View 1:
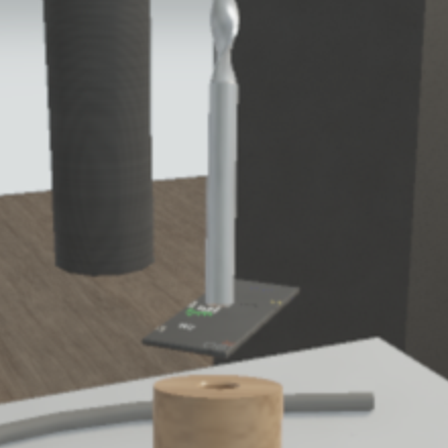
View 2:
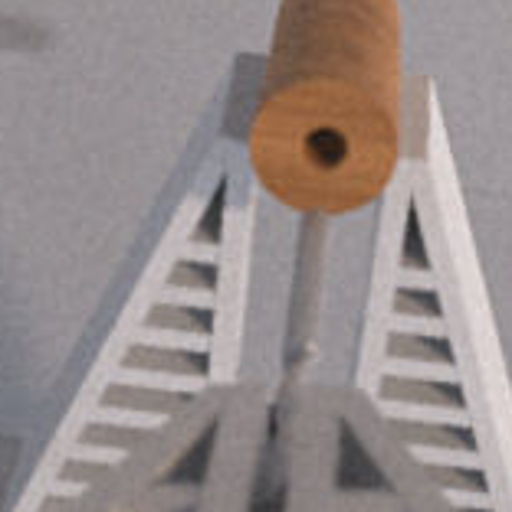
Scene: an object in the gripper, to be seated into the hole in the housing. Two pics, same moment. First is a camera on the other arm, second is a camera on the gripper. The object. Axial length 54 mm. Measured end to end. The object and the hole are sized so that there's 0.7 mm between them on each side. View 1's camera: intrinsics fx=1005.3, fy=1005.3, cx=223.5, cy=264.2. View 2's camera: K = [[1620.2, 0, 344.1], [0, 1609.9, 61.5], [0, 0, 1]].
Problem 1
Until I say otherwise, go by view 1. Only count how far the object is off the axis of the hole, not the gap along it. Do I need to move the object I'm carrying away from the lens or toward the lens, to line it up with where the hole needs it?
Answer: I need to move it away from the lens.

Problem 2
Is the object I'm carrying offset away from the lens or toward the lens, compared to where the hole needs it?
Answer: It's offset toward the lens.
